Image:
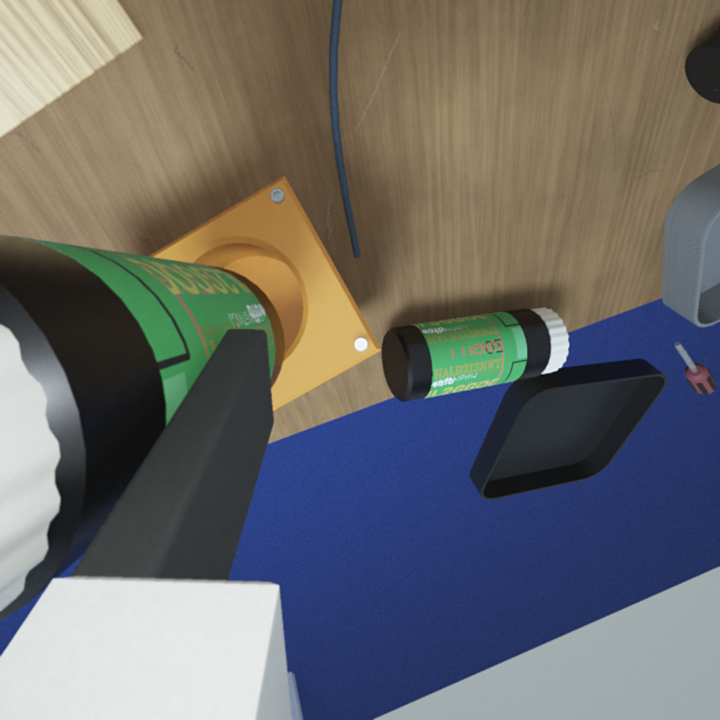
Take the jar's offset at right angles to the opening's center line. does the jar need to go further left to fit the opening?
no

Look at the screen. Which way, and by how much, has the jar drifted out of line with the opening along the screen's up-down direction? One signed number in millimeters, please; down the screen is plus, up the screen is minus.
+11.7 mm

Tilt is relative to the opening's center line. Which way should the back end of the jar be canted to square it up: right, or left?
It should be canted right.

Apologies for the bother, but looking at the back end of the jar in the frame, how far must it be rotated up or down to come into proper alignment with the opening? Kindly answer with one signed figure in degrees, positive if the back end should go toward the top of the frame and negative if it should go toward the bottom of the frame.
+4°
